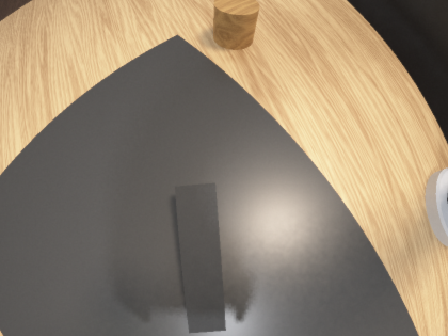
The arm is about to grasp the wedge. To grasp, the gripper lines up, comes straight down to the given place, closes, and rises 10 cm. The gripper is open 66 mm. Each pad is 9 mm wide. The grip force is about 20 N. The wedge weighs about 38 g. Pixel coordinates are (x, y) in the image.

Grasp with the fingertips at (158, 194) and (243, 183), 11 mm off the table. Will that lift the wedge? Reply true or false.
true
